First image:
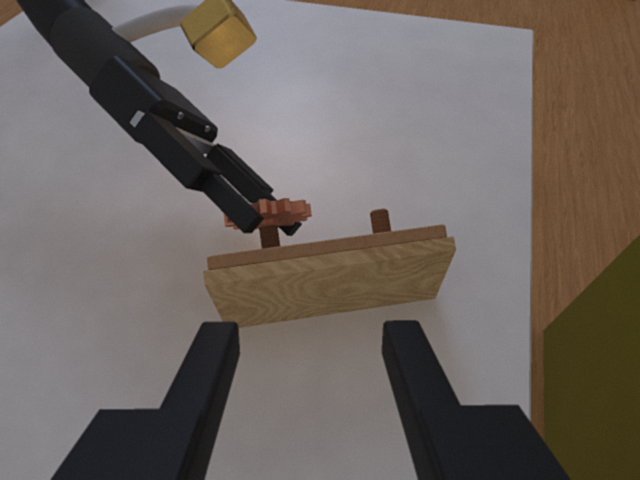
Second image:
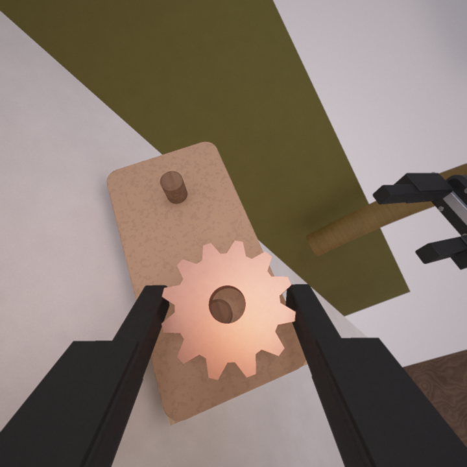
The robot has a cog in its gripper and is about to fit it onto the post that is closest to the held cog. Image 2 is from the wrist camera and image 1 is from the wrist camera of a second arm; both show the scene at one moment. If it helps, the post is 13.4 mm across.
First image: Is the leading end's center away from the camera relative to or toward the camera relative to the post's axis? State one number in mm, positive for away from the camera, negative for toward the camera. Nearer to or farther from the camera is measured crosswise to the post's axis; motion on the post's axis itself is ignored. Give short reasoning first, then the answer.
Leading end at (268, 221), post at (268, 224)
Gap along the axis ≈ 1.5 mm
Pushed straight on, it lands at (269, 223)
Its miss has a component of 1.2 px toward the camera
Scale that way ≈ 0.21 px/mm
Offset = 1.2 / 0.21 = 5.7 mm
Answer: -5.7

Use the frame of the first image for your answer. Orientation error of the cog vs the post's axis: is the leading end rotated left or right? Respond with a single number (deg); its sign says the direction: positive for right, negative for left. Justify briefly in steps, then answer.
Leading end at (268, 221)
10 mm back along its center line: (267, 207)
If it were straight, that would be at (266, 207)
The difference has a component of 0.3 px right
At about 1.45 px/mm, that's 0.3 / 1.45 = 0.2 mm
Its rear end leans asin(0.2 / 10) = 1° that way, so its leading end points left
Answer: -1

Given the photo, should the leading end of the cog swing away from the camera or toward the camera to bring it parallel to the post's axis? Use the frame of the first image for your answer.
Away
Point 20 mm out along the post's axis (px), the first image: (264, 197)
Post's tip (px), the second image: (218, 312)
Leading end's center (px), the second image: (228, 305)
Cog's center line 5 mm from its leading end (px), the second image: (227, 304)
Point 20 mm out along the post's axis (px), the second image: (214, 309)
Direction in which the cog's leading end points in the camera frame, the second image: [0.06, 0.35, 0.93]
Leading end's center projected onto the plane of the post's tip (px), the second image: (228, 306)
